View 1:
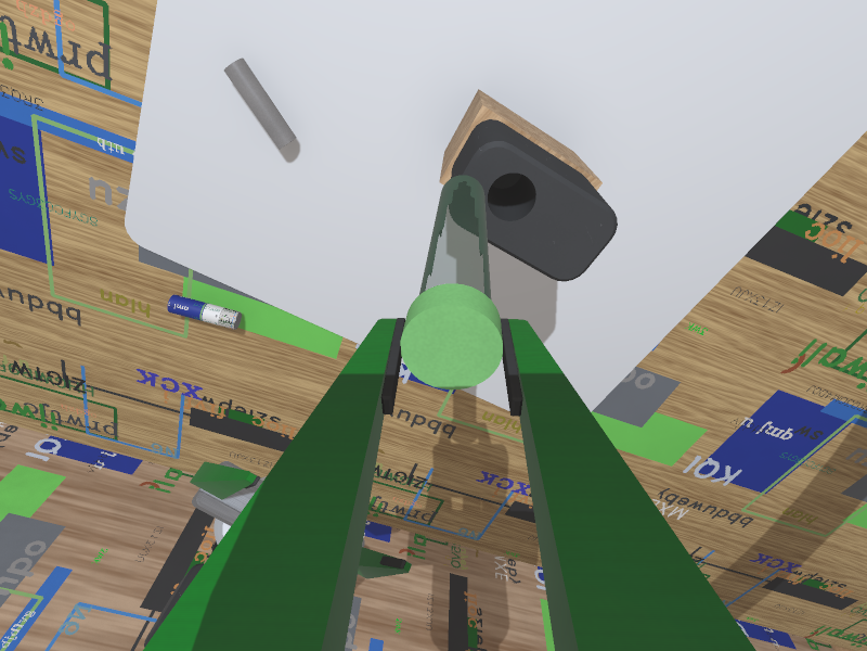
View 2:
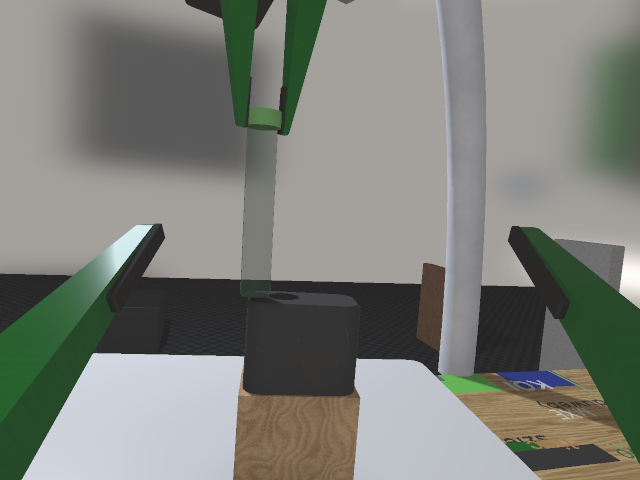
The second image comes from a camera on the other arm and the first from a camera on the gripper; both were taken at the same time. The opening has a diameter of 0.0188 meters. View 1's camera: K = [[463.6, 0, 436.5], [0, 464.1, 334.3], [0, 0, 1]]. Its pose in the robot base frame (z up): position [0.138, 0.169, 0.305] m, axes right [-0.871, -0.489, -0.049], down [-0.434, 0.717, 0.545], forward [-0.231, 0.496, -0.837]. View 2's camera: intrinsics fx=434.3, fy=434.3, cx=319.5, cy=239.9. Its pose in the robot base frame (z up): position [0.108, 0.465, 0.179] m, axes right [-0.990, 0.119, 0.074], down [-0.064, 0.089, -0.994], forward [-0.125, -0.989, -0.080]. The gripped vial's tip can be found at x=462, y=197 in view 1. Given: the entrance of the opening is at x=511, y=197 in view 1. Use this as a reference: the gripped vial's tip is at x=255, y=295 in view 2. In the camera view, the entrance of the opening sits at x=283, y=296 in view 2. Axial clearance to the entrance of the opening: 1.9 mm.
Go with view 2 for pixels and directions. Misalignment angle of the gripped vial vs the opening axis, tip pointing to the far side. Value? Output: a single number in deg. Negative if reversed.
0

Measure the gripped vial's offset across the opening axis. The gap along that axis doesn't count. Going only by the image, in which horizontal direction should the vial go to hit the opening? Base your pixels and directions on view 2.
Rightward

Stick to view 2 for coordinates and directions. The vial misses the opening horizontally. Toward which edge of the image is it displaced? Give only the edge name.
left

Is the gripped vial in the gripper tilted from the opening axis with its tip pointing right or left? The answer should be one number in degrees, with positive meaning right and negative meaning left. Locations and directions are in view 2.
1

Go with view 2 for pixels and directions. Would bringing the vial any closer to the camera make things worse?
Yes

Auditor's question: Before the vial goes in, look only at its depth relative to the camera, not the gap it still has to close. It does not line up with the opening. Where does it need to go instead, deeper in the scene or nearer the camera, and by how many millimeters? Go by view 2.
Deeper in the scene, 9 mm
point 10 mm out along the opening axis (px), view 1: x=514, y=205
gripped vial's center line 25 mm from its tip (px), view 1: x=461, y=218
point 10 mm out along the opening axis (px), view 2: x=284, y=280
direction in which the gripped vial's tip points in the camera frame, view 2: [-0.06, 0.99, 0.09]
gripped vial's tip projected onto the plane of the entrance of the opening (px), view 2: x=254, y=298
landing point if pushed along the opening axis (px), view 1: x=462, y=195
